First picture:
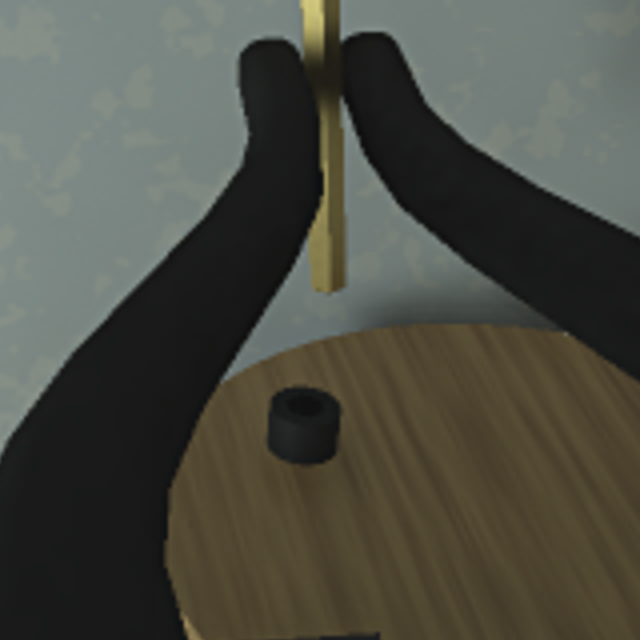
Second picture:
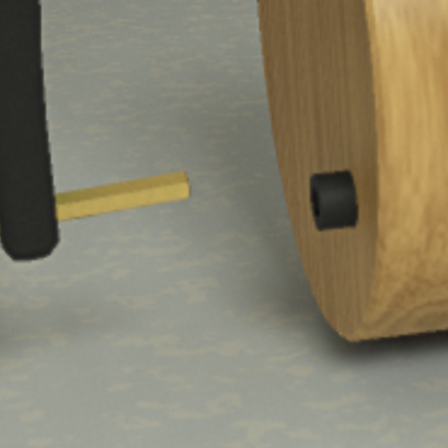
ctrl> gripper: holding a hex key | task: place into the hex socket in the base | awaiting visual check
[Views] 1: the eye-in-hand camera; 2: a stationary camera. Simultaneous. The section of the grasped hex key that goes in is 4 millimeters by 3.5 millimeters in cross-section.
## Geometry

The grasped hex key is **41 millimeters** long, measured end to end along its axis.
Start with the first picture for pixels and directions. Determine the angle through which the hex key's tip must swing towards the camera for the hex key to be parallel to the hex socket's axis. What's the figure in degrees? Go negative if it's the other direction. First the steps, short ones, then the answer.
If it were straight, the hex key would be seen about 62° from end-on
It's seen about 62° from end-on
Its rear end leans 62 - 62 = 0°
Answer: 0
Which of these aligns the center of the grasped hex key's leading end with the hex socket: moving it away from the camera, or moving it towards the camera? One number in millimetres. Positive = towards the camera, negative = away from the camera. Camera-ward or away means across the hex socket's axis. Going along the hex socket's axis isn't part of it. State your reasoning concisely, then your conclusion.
The first picture: tip at (328, 285), hex socket at (305, 405)
The second picture: tip at (186, 184), hex socket at (315, 202)
Let g be the gap along the axis, d the offset away from the first picture's camera, and s the offset to the right in the first picture
s ≈ 1.1 mm
In the first picture it looks 12.0 mm out along the axis: 0.85 g + 0.53 d = 12.0
In the second picture it looks -4.3 mm across the axis (down is positive): 0.85 d - 0.52 s = -4.3
Solving: g = 16.9 mm, d = -4.4 mm
Answer: -4.4
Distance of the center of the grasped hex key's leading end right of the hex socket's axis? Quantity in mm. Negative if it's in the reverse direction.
+1.1
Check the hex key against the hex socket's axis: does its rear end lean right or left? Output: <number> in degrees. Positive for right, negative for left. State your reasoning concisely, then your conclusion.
Tip at (328, 285)
20 mm back along its center line: (322, 99)
If it were straight, that would be at (346, 101)
The difference has a component of 23.5 px left
At about 10.51 px/mm, that's 23.5 / 10.51 = 2.2 mm
Its rear end leans asin(2.2 / 20) = 6° that way, so its tip points right
Answer: -6
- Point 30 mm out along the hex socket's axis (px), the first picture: (330, 147)
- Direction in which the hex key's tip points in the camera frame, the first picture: [0.06, 0.93, 0.36]
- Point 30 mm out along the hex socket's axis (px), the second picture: (90, 228)
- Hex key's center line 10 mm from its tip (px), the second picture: (112, 198)
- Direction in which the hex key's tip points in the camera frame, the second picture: [0.96, -0.16, 0.22]
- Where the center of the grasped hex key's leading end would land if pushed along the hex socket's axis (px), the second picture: (313, 170)
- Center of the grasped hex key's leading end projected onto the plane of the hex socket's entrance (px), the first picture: (313, 429)
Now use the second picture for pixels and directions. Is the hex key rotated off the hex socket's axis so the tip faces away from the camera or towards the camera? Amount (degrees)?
5° away
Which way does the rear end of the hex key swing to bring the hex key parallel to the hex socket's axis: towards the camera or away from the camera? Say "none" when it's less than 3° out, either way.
Away
